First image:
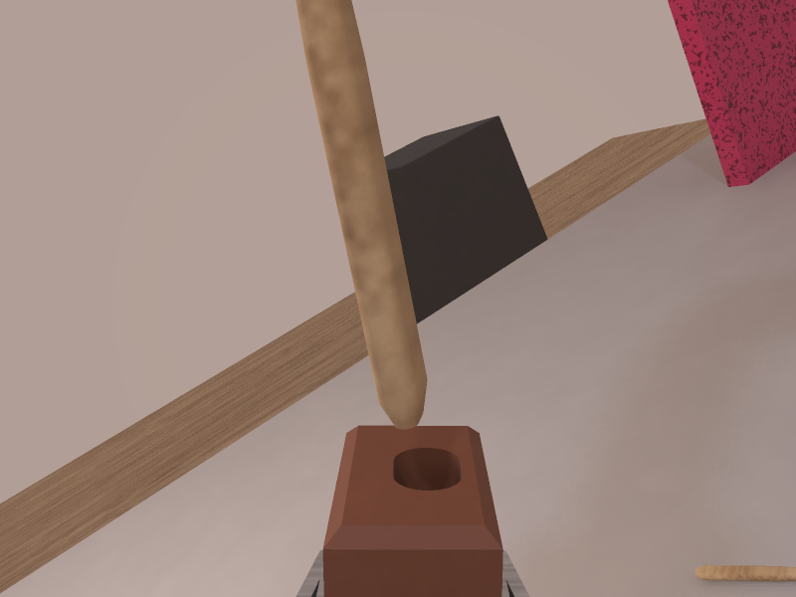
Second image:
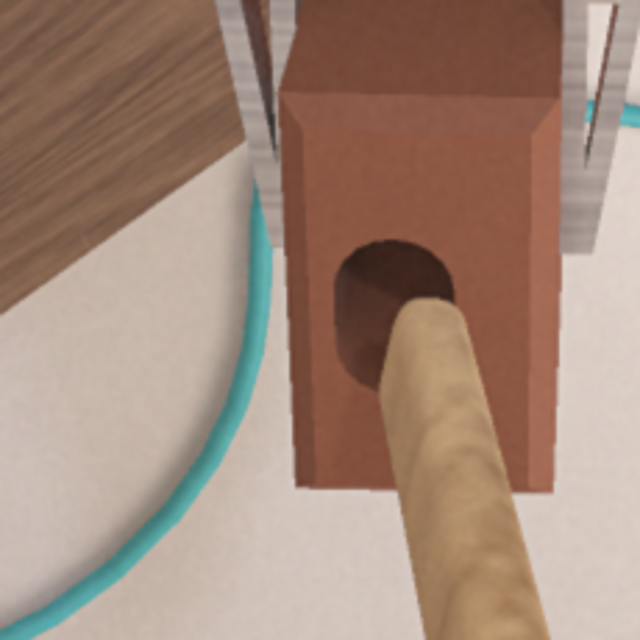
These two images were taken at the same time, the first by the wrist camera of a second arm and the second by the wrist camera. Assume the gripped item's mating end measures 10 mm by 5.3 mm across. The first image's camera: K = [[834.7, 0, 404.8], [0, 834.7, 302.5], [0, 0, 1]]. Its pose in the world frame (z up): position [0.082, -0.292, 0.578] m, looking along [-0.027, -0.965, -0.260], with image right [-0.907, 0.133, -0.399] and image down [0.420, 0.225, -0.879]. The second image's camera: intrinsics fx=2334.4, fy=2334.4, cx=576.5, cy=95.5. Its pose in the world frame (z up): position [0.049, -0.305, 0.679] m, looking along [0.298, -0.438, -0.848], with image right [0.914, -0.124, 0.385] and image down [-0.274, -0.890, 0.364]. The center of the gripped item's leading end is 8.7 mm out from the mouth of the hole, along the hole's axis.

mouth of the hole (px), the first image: (427, 467)
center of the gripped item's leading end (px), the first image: (409, 418)
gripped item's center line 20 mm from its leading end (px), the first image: (379, 273)
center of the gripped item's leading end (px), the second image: (416, 334)
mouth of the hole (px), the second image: (394, 318)
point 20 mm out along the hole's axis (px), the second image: (370, 469)
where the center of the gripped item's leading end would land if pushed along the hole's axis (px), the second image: (425, 273)
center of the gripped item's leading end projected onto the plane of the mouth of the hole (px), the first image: (409, 480)

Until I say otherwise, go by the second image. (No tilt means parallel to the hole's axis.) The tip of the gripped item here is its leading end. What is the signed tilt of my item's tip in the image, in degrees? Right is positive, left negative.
-10°

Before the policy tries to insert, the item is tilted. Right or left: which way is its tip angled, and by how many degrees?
Left, 10 degrees

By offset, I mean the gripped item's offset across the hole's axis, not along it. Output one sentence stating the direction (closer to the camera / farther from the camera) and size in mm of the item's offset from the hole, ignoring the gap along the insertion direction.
The item is 4 mm closer to the camera.

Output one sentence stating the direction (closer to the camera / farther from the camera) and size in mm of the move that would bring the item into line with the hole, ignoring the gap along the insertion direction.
Move it 4 mm farther from the camera.

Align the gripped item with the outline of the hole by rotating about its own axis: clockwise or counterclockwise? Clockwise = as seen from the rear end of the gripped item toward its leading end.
counterclockwise

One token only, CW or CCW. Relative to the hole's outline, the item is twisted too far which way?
CW

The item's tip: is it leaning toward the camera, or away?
away

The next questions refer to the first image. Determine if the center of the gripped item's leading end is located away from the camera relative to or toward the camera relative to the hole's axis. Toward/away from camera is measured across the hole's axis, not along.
toward

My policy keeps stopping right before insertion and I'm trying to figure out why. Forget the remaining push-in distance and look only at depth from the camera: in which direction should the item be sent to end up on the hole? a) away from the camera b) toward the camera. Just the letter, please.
a
